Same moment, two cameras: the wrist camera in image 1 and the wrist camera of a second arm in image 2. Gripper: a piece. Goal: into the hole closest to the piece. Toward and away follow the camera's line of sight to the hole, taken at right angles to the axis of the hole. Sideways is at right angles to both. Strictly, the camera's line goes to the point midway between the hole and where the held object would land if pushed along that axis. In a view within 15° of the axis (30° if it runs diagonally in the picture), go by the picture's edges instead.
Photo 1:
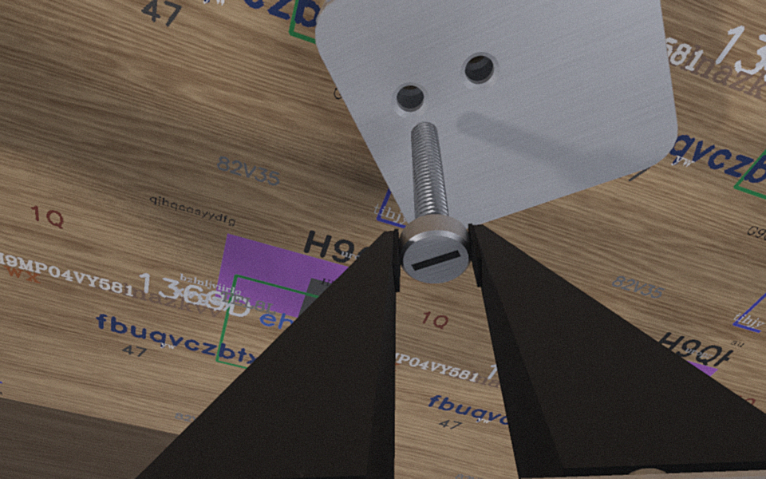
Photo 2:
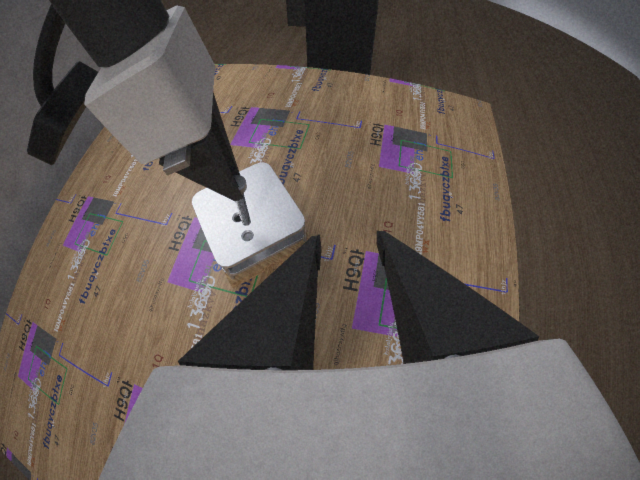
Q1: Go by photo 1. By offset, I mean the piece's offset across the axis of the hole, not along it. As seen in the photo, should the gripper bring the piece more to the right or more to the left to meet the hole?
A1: It should bring it more to the left.
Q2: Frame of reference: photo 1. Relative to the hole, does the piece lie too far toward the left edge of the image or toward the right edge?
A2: It lies too far toward the right edge.
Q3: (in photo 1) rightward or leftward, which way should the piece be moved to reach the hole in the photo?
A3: leftward
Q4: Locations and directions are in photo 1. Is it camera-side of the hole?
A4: No.
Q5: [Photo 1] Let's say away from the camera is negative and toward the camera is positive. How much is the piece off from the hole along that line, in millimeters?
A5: -3.8 mm
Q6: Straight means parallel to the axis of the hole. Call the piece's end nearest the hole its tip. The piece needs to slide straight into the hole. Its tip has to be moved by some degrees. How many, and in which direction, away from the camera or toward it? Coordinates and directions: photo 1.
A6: 4 degrees, away from the camera.
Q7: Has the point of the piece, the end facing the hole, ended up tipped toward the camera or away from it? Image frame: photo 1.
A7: Toward the camera
